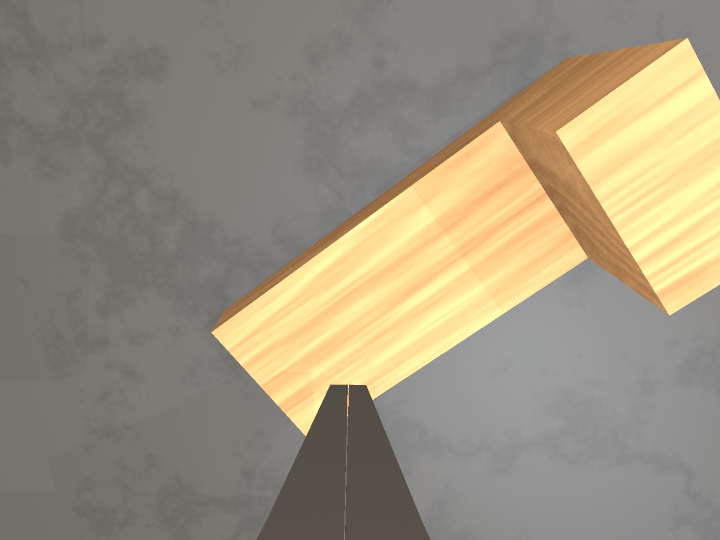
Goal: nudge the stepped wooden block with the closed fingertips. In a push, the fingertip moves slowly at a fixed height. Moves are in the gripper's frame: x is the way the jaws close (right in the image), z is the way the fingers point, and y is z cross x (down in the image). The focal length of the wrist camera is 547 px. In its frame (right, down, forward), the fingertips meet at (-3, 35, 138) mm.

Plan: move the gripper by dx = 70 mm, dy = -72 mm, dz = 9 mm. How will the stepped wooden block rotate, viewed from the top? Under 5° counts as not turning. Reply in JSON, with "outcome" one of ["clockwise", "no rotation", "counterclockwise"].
{"outcome": "no rotation"}

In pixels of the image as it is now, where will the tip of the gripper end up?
(684, 119)
